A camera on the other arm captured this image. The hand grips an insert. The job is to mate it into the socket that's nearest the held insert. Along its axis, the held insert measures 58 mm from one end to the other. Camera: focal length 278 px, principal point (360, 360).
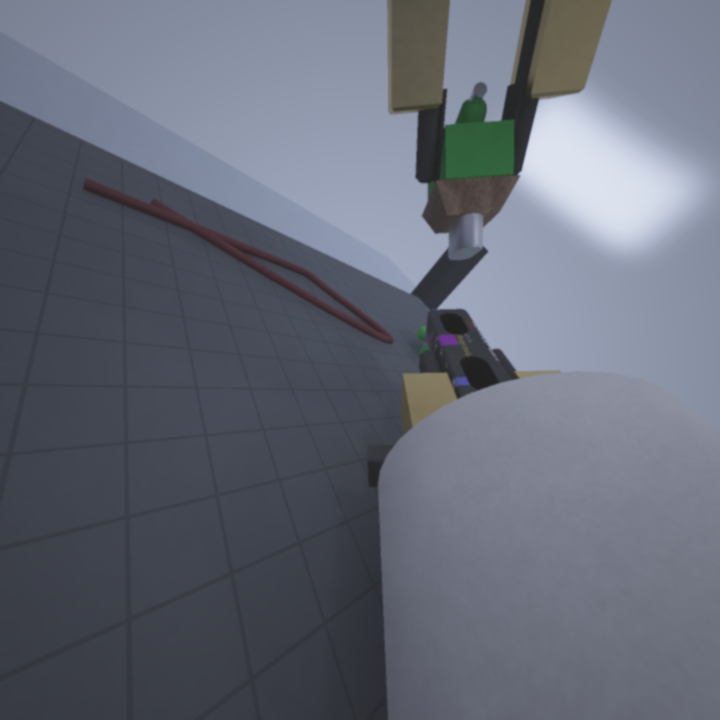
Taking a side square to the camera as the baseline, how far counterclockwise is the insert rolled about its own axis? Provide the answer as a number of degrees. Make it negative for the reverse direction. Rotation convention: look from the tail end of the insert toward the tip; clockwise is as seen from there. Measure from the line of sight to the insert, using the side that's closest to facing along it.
18

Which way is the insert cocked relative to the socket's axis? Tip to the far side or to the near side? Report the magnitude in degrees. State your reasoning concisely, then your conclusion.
If it were straight, the insert would be seen about 74° from end-on
It's seen about 104° from end-on
Its tail end leans 104 - 74 = 30° to the far side, so its tip points to the near side
So: Near side, 30 degrees

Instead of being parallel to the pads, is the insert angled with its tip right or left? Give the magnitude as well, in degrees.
Left, 1 degree

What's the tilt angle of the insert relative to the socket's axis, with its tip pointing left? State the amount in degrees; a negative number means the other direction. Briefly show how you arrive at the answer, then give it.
Tip at (464, 253)
50 mm back along its center line: (464, 132)
If it were straight, that would be at (492, 99)
The difference has a component of 25.8 px left
At about 2.81 px/mm, that's 25.8 / 2.81 = 9.2 mm
Its tail end leans asin(9.2 / 50) = 11° that way, so its tip points right
So: -11
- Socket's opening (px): (453, 323)
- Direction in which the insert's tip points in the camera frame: [0.04, 0.99, 0.09]
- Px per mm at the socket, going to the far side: 1.0
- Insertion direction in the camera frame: [0.04, 0.80, 0.60]
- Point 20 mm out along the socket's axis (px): (460, 285)
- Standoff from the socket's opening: 33.7 mm
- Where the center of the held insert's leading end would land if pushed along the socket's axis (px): (452, 321)
